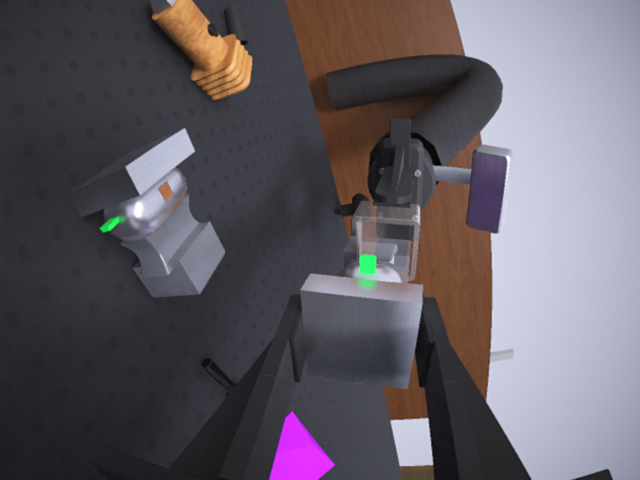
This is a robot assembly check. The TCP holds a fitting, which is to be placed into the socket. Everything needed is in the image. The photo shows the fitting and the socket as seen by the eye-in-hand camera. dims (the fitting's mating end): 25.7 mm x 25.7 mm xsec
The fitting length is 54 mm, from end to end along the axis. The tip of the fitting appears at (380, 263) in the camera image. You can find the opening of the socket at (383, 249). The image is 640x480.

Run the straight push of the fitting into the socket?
Yes. It's lined up and straight, so guide it straight in.

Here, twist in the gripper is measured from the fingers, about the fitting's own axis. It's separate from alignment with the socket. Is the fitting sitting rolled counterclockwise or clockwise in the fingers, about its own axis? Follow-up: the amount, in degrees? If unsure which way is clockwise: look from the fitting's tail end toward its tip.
0°

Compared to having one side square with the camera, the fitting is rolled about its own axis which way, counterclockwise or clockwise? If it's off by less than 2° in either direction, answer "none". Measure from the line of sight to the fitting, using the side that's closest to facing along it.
counterclockwise

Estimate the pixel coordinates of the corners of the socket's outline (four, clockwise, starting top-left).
(357, 222), (413, 226), (408, 276), (356, 271)

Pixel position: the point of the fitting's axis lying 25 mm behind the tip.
(372, 294)

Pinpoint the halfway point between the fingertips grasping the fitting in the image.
(363, 308)

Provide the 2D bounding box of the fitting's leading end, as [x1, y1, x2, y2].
[352, 236, 409, 289]

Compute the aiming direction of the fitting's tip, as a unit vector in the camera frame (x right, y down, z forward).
[0.28, -0.40, 0.87]

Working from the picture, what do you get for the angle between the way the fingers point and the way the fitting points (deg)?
9

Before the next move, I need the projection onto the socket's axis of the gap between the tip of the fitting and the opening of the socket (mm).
14

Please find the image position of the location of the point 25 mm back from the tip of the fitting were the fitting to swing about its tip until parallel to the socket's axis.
(372, 294)

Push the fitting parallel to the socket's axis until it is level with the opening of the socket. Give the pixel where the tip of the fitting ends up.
(383, 249)
